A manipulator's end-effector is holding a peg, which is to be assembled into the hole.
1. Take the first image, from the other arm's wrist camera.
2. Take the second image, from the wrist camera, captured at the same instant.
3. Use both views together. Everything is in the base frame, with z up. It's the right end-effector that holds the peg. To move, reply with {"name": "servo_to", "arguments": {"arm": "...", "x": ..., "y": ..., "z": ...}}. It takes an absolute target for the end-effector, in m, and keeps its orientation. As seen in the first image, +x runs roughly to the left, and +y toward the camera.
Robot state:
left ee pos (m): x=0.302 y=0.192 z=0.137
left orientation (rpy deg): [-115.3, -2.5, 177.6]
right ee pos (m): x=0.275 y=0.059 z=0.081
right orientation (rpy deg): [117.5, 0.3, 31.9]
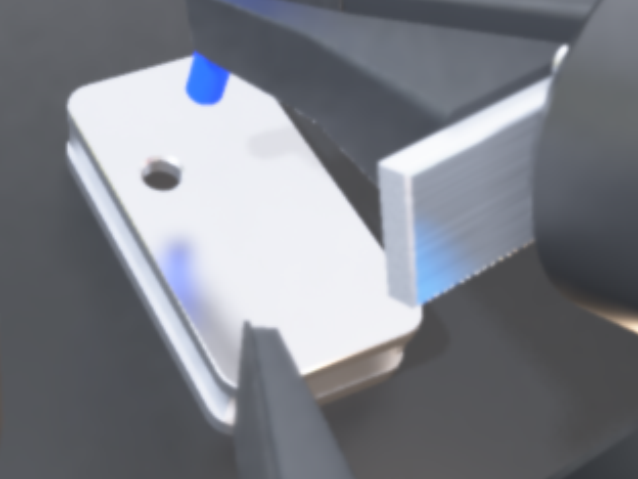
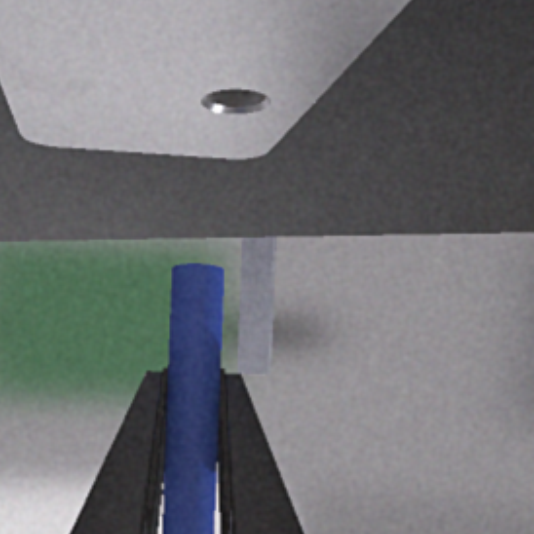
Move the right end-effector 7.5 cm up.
{"name": "servo_to", "arguments": {"arm": "right", "x": 0.275, "y": 0.059, "z": 0.156}}
